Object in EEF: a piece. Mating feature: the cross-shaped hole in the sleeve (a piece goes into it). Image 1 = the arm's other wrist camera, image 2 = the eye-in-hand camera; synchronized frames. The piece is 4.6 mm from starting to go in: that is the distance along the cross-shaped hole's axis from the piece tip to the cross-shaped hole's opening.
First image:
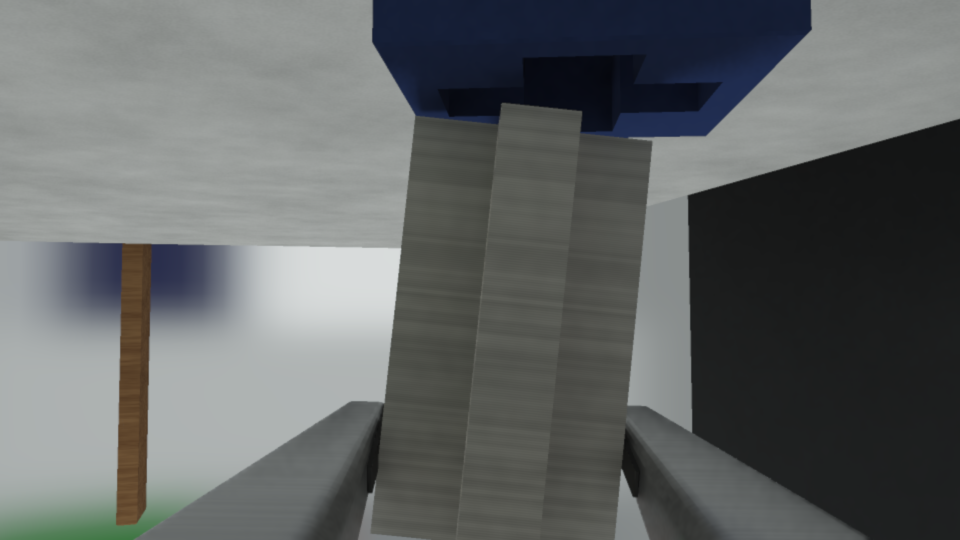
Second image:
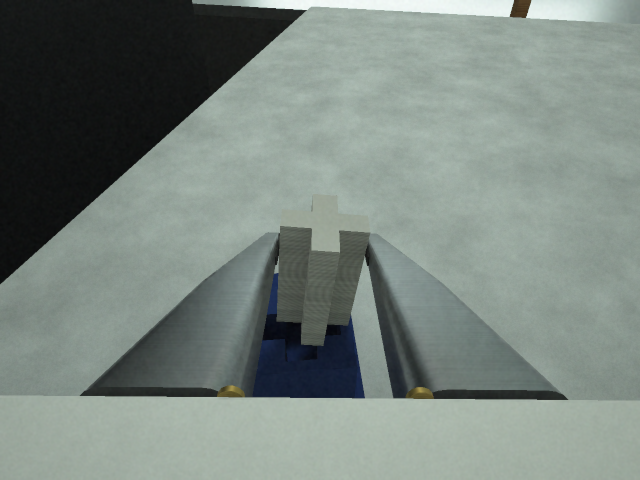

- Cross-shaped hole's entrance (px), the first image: (575,100)
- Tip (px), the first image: (531,136)
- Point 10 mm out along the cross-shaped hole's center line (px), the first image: (575,168)
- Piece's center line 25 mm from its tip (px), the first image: (514,302)
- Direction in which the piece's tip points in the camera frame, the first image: [0.10, -0.99, 0.04]
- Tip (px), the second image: (312,314)
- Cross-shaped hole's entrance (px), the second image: (299,324)
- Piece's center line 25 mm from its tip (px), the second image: (317,280)
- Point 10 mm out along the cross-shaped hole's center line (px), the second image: (299,312)
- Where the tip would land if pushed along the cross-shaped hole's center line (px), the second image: (312,320)
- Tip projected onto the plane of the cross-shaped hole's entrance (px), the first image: (531,105)
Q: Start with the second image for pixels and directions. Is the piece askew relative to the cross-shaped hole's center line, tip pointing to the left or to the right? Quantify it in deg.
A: Left, 6.2°
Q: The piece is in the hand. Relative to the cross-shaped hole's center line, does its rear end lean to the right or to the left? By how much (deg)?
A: Right, 6.2°
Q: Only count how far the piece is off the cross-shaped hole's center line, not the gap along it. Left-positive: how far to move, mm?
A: 6.4 mm
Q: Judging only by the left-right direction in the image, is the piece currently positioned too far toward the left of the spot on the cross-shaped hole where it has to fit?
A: No
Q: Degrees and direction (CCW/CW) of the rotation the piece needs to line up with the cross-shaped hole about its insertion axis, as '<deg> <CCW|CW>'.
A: 4.7 CCW
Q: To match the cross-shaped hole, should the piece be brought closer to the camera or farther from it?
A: Closer
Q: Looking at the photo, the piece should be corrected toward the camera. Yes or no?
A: Yes
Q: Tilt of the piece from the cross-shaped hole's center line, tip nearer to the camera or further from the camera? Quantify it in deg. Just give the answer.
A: Nearer, 0.6°
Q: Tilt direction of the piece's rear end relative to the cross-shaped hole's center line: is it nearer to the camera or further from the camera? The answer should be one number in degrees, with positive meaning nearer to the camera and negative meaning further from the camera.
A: -0.6
